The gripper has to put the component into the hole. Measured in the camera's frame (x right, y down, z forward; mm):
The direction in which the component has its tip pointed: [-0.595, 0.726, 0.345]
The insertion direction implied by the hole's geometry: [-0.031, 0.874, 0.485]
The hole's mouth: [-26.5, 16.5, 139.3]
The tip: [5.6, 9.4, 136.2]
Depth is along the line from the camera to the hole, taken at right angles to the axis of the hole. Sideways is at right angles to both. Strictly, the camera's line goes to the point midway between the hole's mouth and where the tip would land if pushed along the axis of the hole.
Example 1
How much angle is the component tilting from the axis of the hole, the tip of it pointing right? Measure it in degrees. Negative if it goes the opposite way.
-34.9
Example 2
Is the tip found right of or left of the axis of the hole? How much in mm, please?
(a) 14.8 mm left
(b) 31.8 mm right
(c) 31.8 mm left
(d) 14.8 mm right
b
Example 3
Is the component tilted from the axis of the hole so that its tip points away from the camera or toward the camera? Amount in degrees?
toward, 0.7 deg
